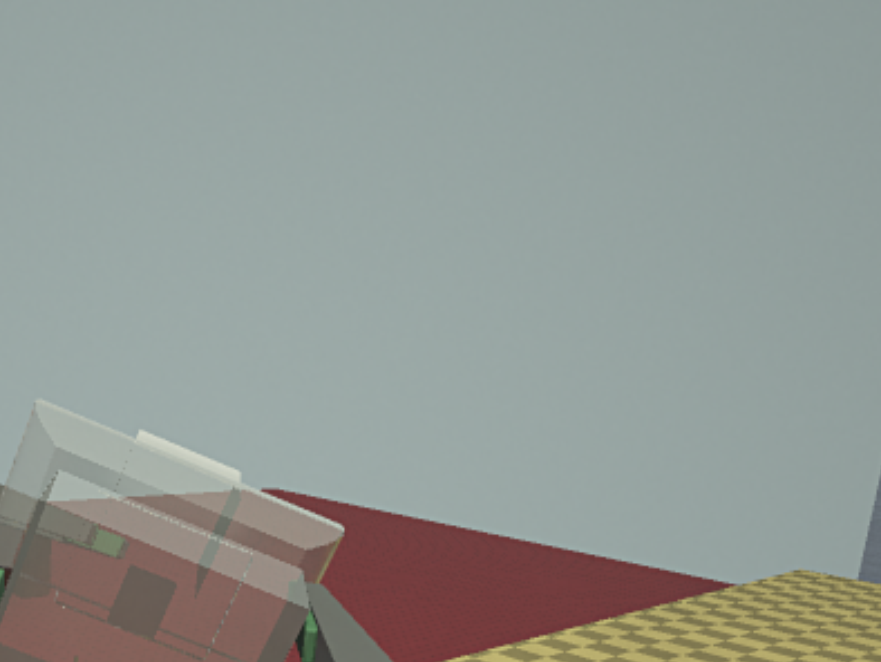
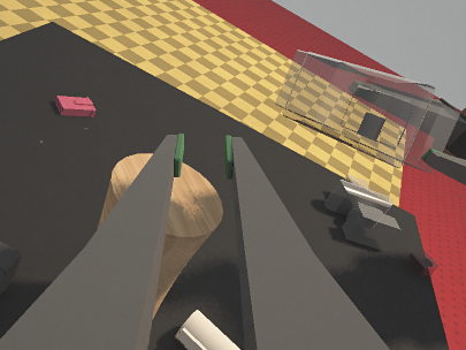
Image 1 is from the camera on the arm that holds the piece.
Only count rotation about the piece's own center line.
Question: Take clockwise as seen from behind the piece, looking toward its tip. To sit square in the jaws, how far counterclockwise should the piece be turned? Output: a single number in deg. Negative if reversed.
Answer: 19.8
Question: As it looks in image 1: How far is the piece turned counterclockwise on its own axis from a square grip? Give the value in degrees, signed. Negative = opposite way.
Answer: -19.8
